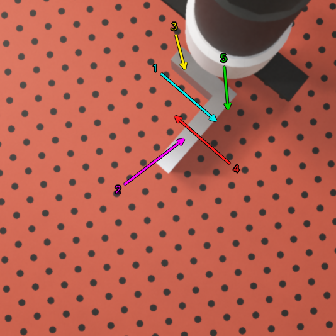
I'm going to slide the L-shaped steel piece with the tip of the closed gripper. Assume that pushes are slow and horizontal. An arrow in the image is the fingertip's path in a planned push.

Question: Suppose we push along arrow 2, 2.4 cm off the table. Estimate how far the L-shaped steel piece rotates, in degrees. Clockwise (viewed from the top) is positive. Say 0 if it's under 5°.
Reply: -12

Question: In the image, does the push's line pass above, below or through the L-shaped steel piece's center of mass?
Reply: Below it

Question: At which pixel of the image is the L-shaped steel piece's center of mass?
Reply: (195, 110)

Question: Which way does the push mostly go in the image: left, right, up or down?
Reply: right
